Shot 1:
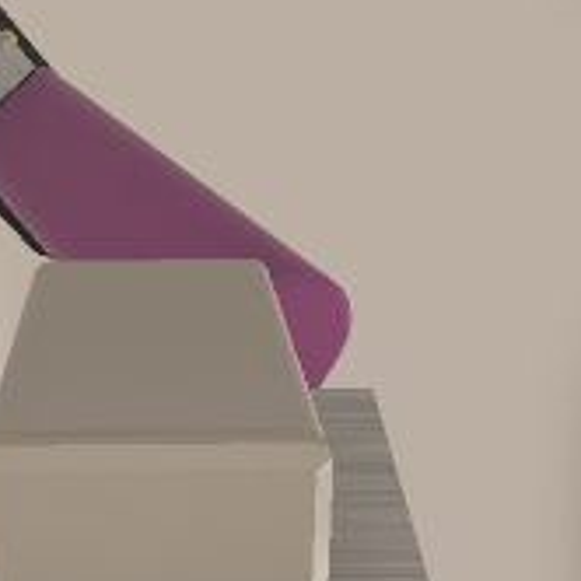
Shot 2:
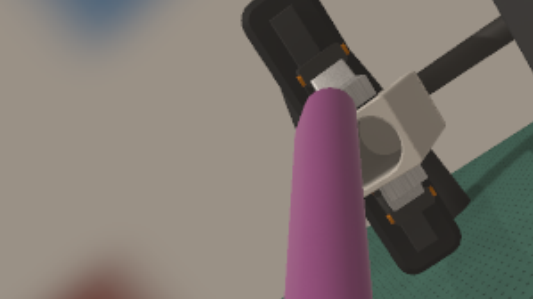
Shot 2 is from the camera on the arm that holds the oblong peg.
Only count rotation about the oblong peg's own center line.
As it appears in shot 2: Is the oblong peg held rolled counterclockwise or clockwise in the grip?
clockwise
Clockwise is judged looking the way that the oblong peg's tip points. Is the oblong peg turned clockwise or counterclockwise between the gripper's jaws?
clockwise
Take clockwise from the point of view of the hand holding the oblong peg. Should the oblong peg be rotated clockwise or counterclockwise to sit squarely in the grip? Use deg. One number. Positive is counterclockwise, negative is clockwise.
20
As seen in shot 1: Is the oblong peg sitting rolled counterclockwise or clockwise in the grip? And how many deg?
counterclockwise, 20 deg
